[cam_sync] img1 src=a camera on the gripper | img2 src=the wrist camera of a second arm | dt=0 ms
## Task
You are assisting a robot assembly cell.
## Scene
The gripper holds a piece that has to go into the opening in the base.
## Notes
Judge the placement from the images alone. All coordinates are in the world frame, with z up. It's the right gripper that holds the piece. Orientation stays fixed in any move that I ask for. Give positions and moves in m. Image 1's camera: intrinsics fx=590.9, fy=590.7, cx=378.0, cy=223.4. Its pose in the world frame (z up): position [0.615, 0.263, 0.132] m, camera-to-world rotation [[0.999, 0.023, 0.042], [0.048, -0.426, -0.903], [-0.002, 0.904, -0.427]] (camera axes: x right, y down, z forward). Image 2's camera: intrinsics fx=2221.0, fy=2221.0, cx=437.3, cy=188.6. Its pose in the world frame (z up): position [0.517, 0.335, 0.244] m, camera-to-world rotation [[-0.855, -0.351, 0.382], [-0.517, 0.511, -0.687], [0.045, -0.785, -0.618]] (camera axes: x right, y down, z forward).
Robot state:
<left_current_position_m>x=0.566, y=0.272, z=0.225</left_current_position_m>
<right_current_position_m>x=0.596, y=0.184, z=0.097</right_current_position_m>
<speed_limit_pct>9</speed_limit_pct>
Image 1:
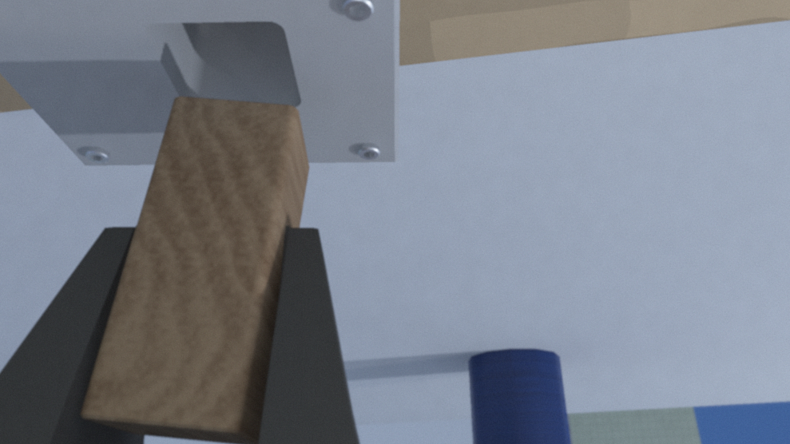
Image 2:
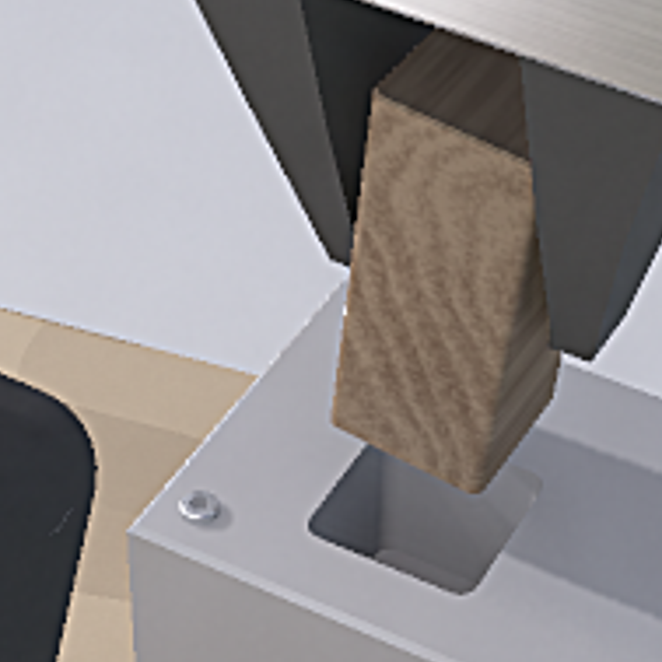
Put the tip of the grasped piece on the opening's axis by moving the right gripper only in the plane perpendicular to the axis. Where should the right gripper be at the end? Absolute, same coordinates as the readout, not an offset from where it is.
x=0.594, y=0.191, z=0.097
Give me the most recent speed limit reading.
9%
